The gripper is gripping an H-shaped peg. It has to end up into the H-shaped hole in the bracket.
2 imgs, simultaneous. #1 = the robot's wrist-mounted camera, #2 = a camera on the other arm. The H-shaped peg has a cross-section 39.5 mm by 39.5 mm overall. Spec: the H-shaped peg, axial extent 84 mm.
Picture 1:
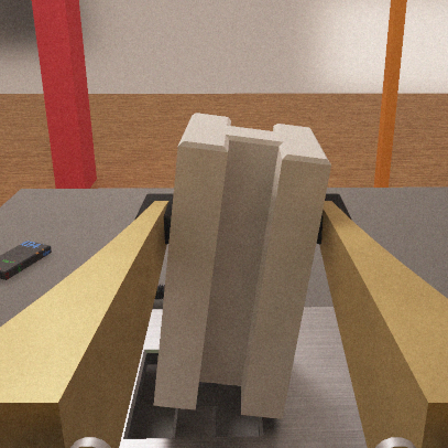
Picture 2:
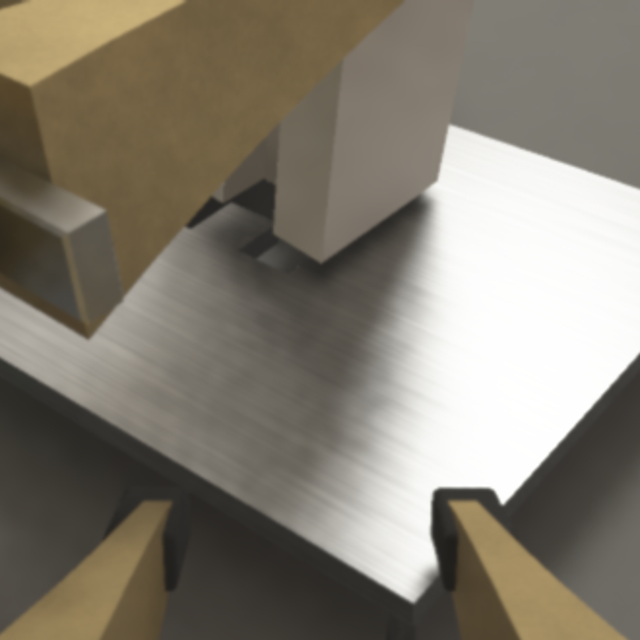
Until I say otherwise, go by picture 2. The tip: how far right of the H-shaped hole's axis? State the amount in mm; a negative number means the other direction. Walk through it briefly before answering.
Tip at (309, 183), H-shaped hole at (275, 194)
Gap along the axis ≈ 4.1 mm
Pushed straight in, it lands at (310, 200)
Its miss has a component of 35.0 px right
Scale that way ≈ 4.56 px/mm
Offset = 35.0 / 4.56 = 7.7 mm
Final answer: 7.7

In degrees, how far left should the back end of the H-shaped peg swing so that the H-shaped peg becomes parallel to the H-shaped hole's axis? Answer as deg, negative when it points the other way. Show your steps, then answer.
Tip at (309, 183)
20 mm back along its center line: (317, 100)
If it were straight, that would be at (306, 96)
The difference has a component of 10.7 px right
At about 4.95 px/mm, that's 10.7 / 4.95 = 2.2 mm
Its back end leans asin(2.2 / 20) = 6° that way, so its tip points left
Final answer: 6

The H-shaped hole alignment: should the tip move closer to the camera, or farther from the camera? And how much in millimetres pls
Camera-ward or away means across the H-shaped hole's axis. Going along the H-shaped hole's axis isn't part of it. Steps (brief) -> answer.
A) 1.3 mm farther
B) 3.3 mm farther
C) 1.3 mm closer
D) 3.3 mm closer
Picture 2: tip at (309, 183), H-shaped hole at (275, 194)
Picture 1: tip at (220, 372), H-shaped hole at (197, 388)
Let g be the gap along the axis, d the offset away from picture 2's camera, and s the offset to the right in picture 2
s ≈ 7.7 mm
In picture 2 it looks 1.8 mm out along the axis: 0.85 g + 0.52 d - 0.01 s = 1.8
In picture 1 it looks 8.1 mm across the axis (right is positive): -0.59 d + 0.8 s = 8.1
Solving: g = 4.2 mm, d = -3.3 mm
Final answer: B

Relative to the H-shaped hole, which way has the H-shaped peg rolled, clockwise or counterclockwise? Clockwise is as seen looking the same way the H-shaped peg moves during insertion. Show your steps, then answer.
Across its tip, its midline runs from (246, 147) to (377, 222)
Matched to the H-shaped hole, that would run from (245, 148) to (378, 221)
So it's rolled about 2° clockwise
Final answer: clockwise

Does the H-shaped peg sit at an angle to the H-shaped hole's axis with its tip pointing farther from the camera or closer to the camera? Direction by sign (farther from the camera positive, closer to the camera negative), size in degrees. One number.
4

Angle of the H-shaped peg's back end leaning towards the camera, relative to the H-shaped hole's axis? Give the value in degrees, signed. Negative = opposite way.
4
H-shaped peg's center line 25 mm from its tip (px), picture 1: (229, 309)
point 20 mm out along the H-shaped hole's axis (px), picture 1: (195, 338)
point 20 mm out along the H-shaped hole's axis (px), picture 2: (269, 109)
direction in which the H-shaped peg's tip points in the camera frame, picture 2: [-0.08, 0.64, 0.76]
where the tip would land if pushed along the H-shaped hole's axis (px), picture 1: (220, 382)
